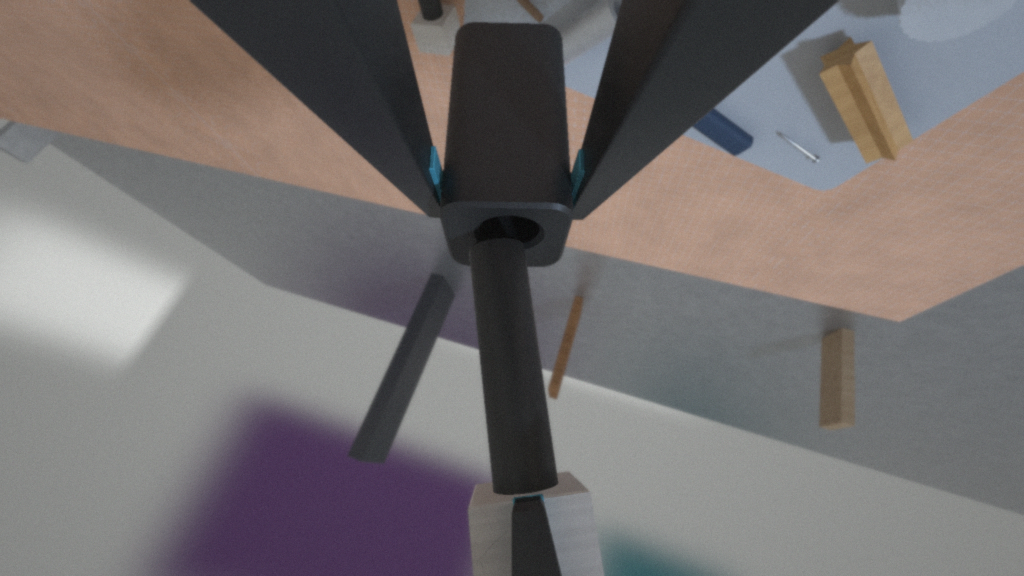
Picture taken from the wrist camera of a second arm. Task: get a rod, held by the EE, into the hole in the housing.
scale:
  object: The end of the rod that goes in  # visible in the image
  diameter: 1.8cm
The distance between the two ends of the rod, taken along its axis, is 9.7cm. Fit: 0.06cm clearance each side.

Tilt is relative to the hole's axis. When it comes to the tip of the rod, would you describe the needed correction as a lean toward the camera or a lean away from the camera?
Away
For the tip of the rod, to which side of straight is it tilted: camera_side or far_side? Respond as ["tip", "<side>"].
["tip", "camera_side"]
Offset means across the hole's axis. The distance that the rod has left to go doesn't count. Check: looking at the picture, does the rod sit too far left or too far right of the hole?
Too far left
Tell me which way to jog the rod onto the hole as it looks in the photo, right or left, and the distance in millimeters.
Right, 4.2 millimeters
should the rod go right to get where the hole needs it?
yes
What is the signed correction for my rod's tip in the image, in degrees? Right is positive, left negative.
8°
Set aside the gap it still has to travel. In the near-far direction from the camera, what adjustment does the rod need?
Move it nearer the camera.
